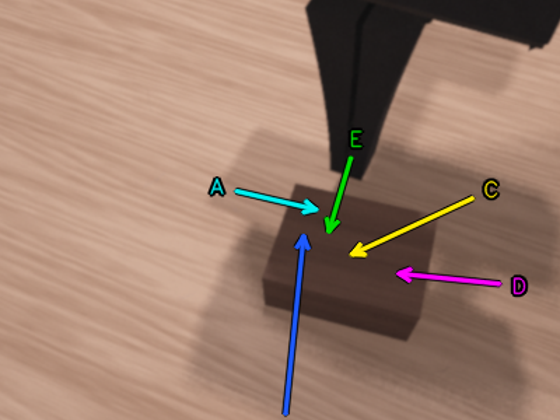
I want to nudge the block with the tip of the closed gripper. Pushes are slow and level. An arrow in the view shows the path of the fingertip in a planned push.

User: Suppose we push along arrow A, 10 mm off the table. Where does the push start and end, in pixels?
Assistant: From (236, 191) to (315, 209)

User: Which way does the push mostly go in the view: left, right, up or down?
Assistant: right

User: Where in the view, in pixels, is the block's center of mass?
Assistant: (350, 261)

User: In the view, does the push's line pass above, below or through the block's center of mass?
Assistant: Above it

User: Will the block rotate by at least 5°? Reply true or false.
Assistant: true
